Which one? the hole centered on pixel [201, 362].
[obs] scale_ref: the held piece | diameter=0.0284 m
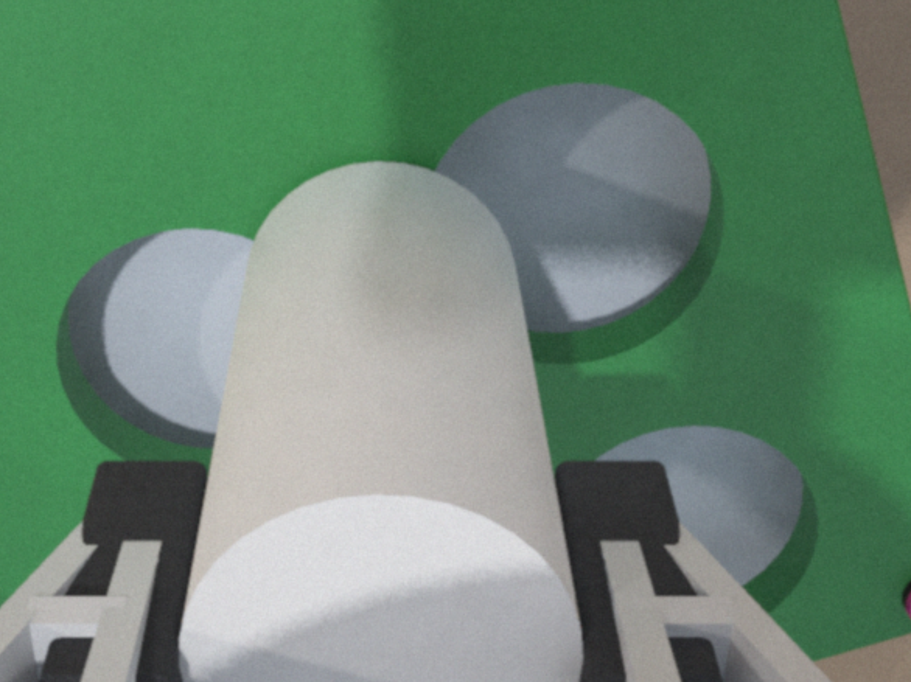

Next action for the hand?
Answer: Move the held piece 18 mm left and 12 mm farther from the camera. Then slide it straight in.

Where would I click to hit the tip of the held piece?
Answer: [380, 290]

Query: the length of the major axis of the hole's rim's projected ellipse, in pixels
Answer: 291

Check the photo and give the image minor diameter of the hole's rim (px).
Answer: 250

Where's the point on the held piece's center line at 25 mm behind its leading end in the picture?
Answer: [380, 411]

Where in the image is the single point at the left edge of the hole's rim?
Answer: [56, 345]

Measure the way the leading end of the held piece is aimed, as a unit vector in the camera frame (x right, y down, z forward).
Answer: [0.00, -0.51, 0.86]

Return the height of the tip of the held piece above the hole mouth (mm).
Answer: 1

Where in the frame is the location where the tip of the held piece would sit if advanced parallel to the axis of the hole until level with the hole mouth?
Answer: [380, 285]
